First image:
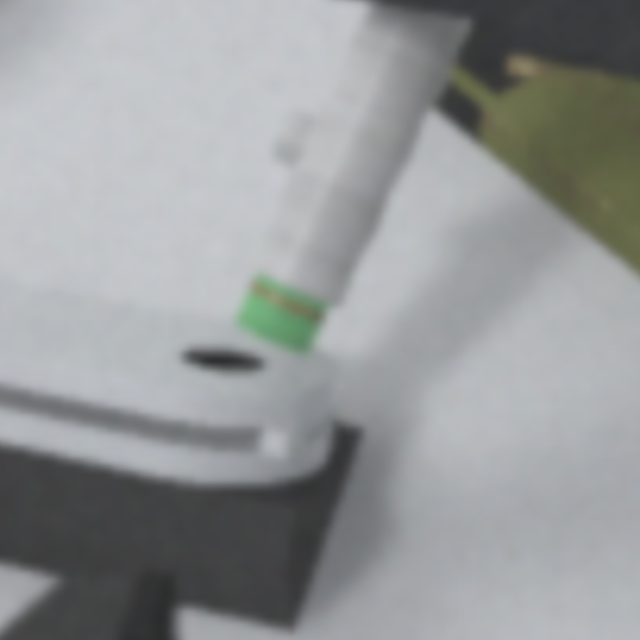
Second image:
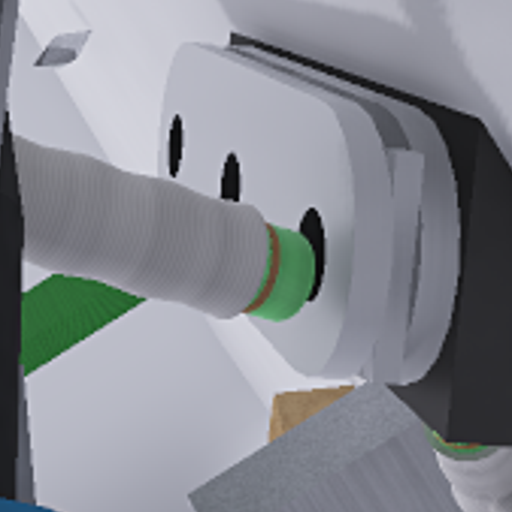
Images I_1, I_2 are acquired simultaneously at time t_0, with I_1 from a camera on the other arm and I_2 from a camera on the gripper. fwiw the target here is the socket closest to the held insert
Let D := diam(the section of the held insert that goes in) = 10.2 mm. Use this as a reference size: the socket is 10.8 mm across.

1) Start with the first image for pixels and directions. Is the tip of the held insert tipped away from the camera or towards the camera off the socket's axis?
towards
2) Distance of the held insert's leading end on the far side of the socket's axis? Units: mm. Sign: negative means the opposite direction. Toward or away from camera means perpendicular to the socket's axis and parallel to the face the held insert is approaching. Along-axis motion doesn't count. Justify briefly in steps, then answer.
The first image: tip at [270, 339], socket at [223, 359]
The second image: tip at [287, 276], socket at [310, 254]
Let g be the gap along the axis, d the offset away from the first image's camera, and s the offset to the right in the first image
s ≈ 5.5 mm
In the first image it looks 3.2 mm out along the axis: 0.96 g + 0.28 d = 3.2
In the second image it looks 2.7 mm across the axis (down is positive): -1.0 d - 0.07 s = 2.7
Solving: g = 4.2 mm, d = -3.1 mm
Answer: -3.1
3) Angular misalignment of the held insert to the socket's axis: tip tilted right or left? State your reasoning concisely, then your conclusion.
Tip at [270, 339]
30 mm back along its center line: [372, 117]
If it were straight, that would be at [302, 97]
The difference has a component of 74.1 px right
At about 8.27 px/mm, that's 74.1 / 8.27 = 9.0 mm
Its tail end leans asin(9.0 / 30) = 17° that way, so its tip points left
Answer: left
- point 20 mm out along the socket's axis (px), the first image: [242, 204]
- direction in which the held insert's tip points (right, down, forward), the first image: [-0.42, 0.91, 0.00]
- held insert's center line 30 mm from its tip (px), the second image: [47, 206]
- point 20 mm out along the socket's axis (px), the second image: [137, 240]
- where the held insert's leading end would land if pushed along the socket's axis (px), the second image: [325, 279]
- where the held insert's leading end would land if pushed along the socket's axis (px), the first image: [266, 371]
